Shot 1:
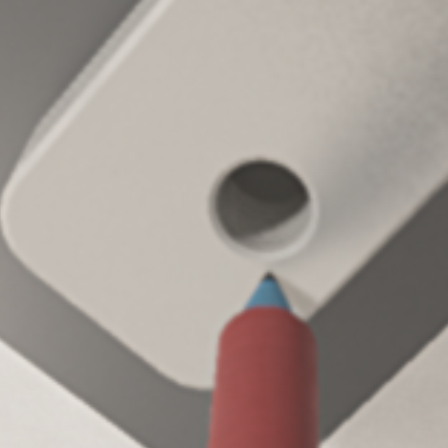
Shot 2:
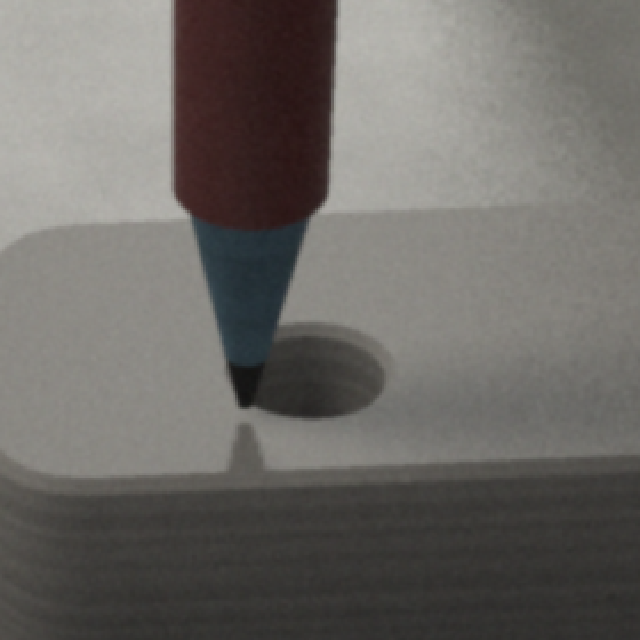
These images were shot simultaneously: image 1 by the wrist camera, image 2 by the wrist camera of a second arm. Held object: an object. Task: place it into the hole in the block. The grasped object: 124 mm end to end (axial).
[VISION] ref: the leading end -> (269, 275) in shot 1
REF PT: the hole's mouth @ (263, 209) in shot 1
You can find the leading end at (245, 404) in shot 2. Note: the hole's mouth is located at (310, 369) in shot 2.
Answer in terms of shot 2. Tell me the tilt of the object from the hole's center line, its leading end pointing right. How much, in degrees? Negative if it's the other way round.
-1.1

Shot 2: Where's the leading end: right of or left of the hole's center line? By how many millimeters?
Left, 6.0 mm

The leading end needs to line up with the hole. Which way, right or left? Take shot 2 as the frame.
Right

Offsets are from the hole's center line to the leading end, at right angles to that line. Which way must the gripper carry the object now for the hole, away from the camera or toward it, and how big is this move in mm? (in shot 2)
Away from the camera, 7.6 mm.

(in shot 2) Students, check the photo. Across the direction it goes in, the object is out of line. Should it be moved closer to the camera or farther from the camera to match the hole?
Farther

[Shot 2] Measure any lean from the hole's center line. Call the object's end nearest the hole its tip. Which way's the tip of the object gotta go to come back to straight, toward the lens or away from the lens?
Toward
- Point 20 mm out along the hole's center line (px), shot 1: (255, 267)
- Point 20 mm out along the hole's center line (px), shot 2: (314, 185)
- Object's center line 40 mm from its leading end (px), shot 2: (255, 18)
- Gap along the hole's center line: 1.3 mm
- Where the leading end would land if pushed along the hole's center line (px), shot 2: (245, 416)
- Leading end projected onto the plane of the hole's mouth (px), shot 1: (269, 271)
